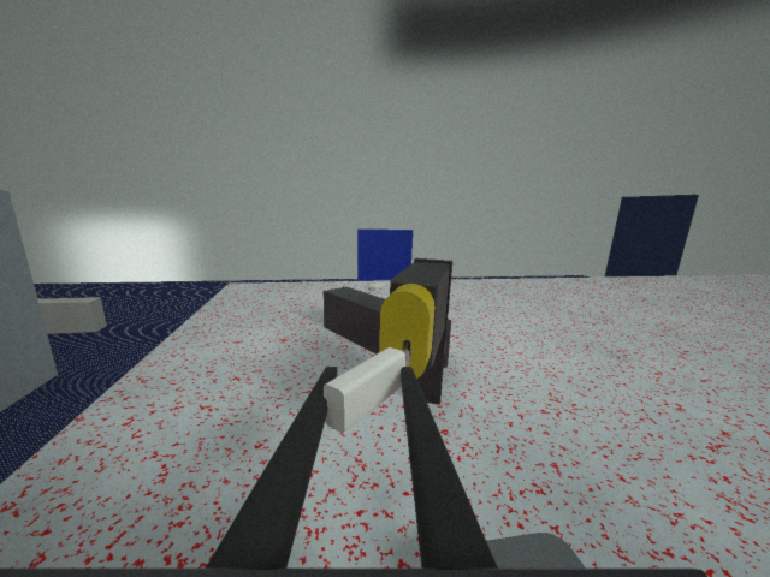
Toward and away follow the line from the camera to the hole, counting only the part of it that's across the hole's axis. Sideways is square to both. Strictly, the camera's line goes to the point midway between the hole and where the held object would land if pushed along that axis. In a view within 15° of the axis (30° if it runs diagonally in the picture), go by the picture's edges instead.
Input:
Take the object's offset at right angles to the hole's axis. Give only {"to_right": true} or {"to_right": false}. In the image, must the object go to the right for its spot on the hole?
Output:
{"to_right": false}
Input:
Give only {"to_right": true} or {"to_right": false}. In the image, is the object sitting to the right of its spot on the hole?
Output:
{"to_right": true}
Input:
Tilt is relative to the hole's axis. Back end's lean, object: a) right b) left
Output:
b
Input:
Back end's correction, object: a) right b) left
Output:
a
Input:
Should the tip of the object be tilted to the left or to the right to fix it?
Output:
The tip should be tilted to the left.
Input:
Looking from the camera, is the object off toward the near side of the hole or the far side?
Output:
Near side
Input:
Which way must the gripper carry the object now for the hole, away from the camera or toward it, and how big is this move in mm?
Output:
Away from the camera, 2.4 mm.
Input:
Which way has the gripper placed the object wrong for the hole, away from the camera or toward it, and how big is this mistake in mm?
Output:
Toward the camera, 2.4 mm.
